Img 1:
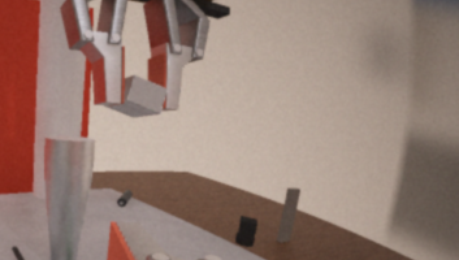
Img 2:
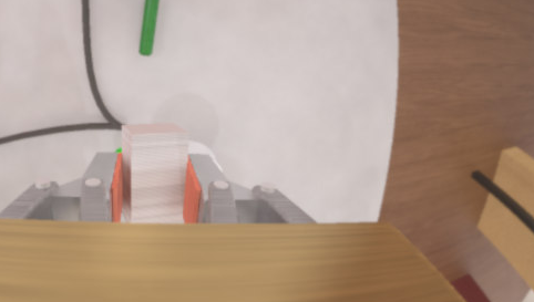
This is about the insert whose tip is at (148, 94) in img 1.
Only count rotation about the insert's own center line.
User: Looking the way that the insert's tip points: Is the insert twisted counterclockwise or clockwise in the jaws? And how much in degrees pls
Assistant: 16° counterclockwise
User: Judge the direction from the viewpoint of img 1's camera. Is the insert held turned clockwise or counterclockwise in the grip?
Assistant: clockwise
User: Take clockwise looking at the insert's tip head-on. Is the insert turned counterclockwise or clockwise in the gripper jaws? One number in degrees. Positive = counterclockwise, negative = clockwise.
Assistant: -16
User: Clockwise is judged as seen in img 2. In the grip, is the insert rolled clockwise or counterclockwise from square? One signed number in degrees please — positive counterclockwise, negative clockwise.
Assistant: 16
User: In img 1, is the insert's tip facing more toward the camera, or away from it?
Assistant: toward
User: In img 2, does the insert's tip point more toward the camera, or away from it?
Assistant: away
